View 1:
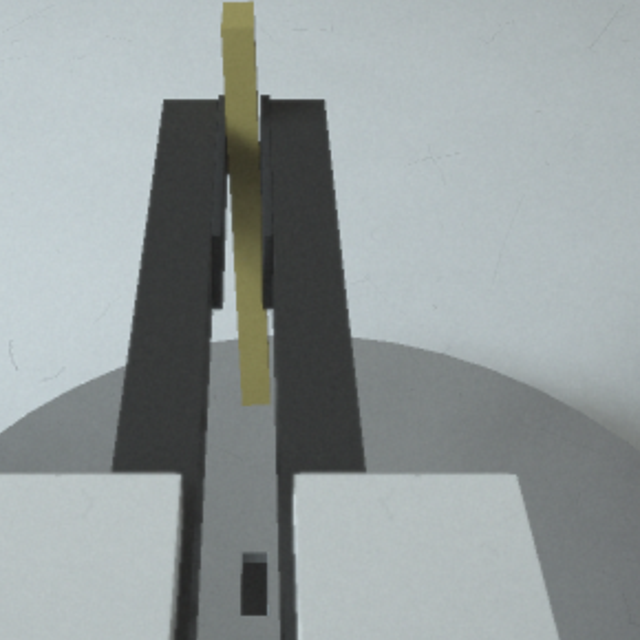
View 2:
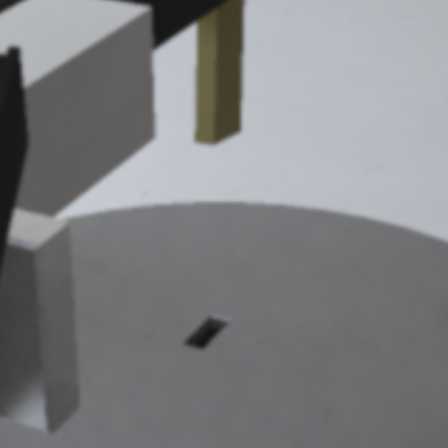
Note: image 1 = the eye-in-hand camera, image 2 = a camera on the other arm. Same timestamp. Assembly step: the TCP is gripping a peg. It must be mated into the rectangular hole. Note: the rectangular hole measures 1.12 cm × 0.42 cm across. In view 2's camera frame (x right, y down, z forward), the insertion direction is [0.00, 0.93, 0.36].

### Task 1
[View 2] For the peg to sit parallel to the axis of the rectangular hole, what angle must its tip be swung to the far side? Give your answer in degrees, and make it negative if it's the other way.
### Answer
+8
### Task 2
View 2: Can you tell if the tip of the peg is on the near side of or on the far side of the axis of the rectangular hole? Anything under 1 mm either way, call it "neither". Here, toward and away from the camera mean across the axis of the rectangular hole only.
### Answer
far side
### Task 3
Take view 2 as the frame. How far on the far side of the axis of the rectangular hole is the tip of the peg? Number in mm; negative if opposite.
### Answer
+4.2
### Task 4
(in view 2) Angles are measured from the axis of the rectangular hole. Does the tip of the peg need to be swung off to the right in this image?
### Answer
Yes.
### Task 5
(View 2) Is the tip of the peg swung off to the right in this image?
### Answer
No.
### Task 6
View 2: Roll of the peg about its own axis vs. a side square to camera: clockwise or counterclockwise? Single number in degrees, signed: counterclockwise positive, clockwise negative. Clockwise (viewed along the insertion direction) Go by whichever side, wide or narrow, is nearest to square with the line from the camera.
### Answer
-27
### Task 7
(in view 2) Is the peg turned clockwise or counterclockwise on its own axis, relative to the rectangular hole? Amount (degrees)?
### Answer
0°
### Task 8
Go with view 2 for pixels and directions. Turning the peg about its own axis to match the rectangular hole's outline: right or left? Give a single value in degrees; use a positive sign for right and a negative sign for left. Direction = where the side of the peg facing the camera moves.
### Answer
0
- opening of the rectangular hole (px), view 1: x=255, y=582
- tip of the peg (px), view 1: x=256, y=381
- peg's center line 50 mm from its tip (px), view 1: x=239, y=56
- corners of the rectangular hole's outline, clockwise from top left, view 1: x=242, y=552, x=267, y=552, x=268, y=615, x=241, y=615
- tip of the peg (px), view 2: x=218, y=137
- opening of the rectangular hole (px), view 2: x=206, y=332
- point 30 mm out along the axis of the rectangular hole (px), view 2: x=205, y=190
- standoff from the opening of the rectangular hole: 38.8 mm
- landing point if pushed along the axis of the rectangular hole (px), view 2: x=219, y=320
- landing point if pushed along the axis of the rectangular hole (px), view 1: x=255, y=556
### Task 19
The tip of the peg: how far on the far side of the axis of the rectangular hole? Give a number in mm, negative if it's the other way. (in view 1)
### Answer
+4.9
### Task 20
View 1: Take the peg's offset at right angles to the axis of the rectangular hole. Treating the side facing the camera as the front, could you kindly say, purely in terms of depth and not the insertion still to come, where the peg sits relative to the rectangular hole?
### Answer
Behind it
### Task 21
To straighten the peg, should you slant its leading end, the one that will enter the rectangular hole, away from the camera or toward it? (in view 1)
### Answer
away
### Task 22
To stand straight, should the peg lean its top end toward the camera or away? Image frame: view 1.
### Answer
toward
